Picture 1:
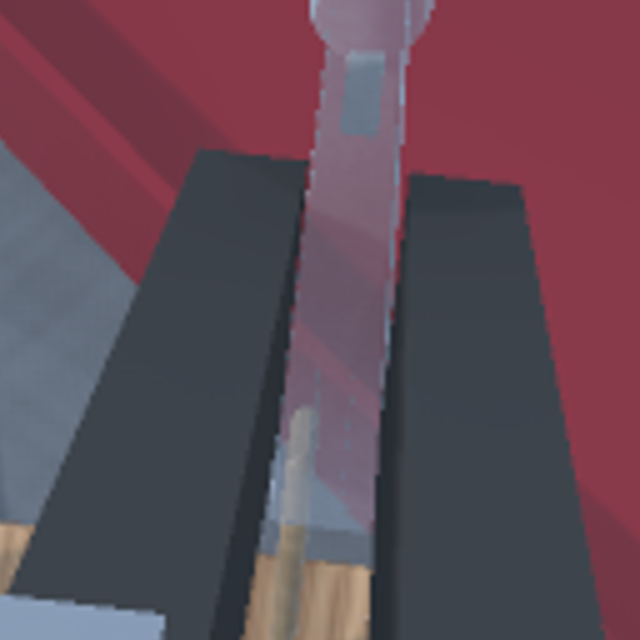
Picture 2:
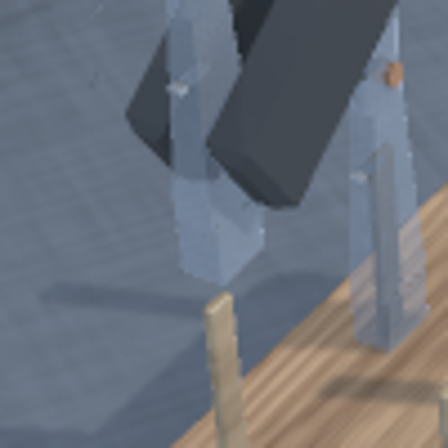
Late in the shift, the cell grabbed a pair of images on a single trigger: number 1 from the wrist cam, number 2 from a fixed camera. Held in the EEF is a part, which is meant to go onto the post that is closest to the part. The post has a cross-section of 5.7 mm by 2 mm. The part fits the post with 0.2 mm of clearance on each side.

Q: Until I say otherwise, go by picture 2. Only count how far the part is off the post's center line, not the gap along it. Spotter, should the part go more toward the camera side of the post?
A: Yes

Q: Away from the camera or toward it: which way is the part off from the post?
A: away

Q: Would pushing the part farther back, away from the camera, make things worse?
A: Yes

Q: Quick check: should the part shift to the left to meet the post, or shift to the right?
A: It should shift to the left.
